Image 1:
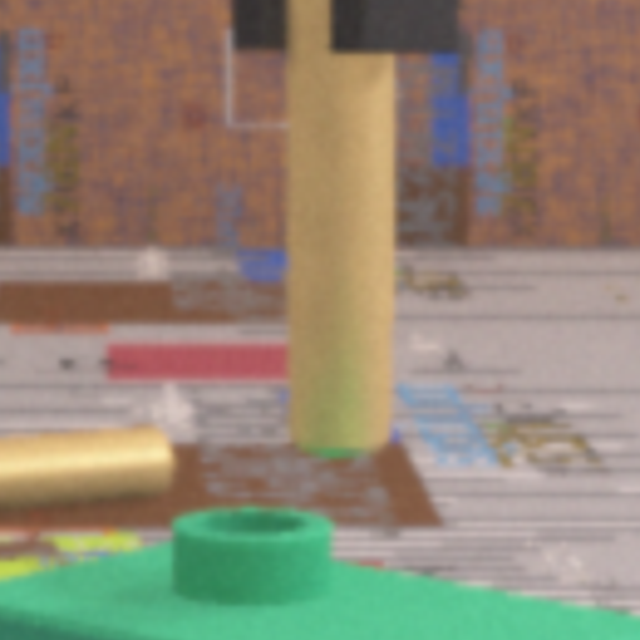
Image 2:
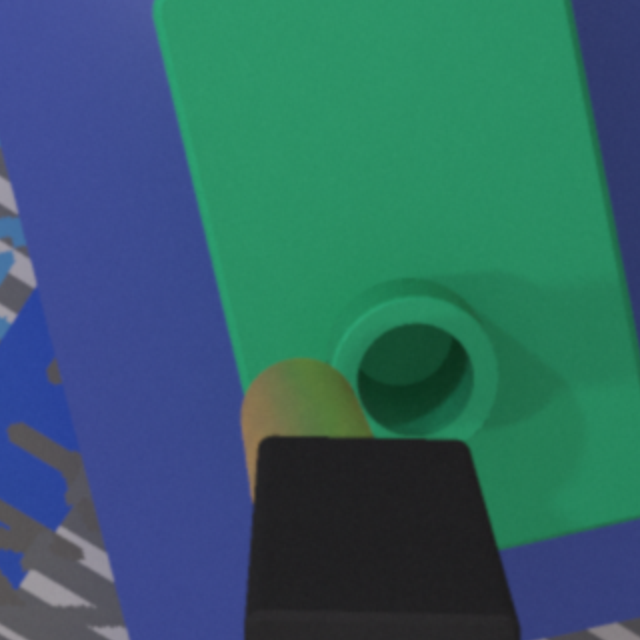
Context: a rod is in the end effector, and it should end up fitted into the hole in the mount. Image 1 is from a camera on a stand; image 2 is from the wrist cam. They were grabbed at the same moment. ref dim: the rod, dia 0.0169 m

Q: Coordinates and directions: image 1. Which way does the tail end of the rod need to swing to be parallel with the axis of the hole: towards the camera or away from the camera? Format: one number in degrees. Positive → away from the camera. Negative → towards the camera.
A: 5
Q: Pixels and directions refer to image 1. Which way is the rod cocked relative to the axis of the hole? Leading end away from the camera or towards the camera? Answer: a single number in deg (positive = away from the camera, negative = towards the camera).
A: 5
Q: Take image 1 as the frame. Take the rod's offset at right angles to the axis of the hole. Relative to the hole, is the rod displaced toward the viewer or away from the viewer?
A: Away from the viewer
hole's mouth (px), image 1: (252, 523)
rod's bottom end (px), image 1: (339, 447)
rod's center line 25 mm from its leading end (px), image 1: (340, 297)
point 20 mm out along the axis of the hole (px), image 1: (253, 399)
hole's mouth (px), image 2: (415, 380)
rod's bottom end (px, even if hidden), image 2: (298, 411)
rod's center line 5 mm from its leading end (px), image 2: (301, 422)
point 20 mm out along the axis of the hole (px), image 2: (433, 430)
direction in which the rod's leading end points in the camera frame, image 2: [-0.08, -0.07, 0.99]
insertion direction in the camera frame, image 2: [-0.02, -0.13, 0.99]
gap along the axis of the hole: 10 mm
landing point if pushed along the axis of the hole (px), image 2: (296, 386)
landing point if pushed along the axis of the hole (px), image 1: (339, 509)
